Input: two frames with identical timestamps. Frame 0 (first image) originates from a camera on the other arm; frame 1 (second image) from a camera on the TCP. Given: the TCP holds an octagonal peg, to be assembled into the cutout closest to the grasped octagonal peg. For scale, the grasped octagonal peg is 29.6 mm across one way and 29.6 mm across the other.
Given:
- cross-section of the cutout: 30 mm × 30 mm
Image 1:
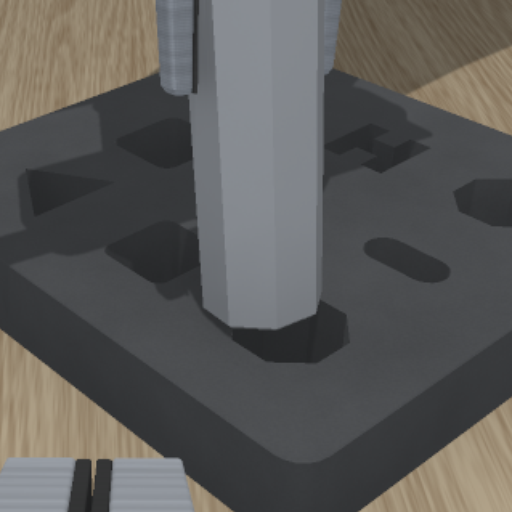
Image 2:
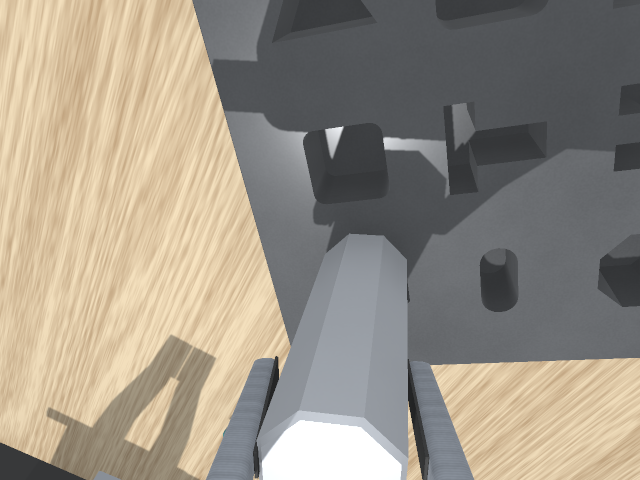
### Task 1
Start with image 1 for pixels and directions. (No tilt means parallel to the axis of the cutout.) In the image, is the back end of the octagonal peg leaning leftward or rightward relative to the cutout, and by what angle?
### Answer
Leftward, 4°

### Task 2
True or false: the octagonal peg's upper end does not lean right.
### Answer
true

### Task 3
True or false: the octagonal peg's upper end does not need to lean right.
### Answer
false

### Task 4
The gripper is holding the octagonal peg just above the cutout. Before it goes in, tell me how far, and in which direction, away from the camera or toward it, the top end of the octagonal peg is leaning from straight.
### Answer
5 degrees, away from the camera

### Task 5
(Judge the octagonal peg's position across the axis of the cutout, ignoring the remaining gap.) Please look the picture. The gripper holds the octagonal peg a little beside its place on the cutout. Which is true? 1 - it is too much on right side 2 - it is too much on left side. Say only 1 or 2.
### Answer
2

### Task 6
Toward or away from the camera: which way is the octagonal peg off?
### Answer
Away from the camera

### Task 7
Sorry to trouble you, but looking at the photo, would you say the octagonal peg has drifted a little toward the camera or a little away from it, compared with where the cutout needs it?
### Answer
away
